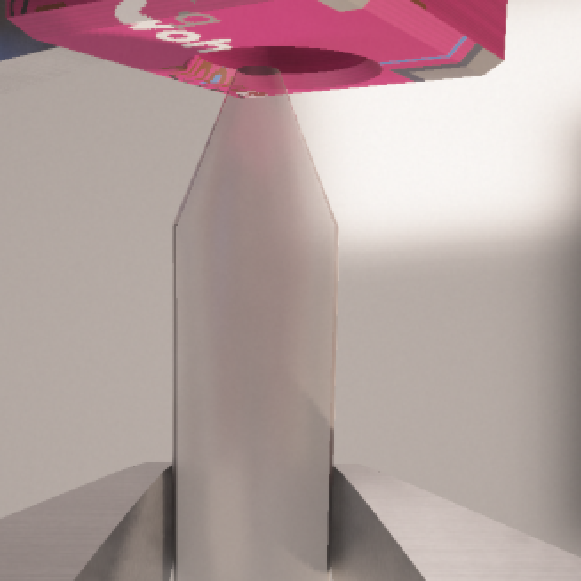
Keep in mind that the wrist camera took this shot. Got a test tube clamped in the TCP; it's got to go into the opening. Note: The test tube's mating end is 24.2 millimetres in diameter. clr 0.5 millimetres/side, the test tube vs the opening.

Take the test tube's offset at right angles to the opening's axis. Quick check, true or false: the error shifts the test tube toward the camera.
True
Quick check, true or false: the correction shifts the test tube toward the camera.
False
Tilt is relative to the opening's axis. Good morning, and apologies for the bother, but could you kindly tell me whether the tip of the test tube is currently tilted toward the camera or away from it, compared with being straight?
Away
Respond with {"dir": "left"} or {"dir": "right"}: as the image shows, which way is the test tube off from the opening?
{"dir": "left"}
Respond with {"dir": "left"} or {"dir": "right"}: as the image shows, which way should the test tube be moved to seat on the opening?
{"dir": "right"}
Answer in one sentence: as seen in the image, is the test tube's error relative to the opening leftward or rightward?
Its error is leftward.
